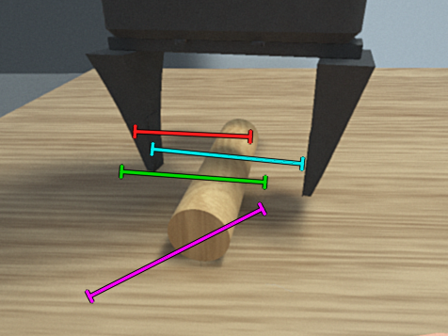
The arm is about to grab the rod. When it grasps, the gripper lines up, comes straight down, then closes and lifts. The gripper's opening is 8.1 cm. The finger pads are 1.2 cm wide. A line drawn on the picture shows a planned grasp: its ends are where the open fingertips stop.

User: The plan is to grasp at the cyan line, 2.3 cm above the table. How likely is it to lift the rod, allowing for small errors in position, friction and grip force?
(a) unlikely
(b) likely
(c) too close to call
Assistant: a
